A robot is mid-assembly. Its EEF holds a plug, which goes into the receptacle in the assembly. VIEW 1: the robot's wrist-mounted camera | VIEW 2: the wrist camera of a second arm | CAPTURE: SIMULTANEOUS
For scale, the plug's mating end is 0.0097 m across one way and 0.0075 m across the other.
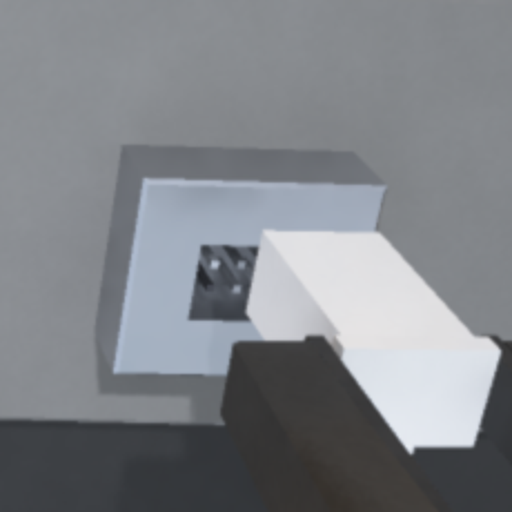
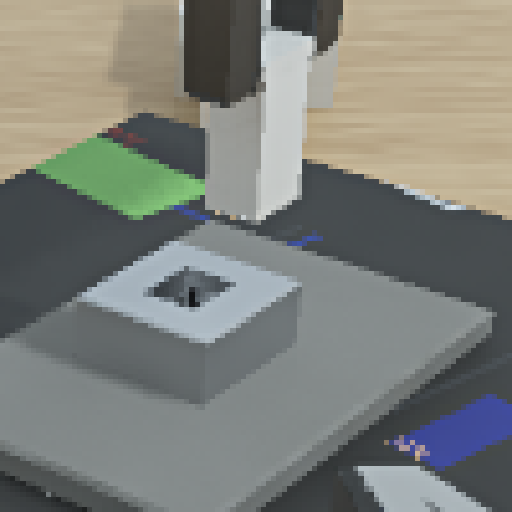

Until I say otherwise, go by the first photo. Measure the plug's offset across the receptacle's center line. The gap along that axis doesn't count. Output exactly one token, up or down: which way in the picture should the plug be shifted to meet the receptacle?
down
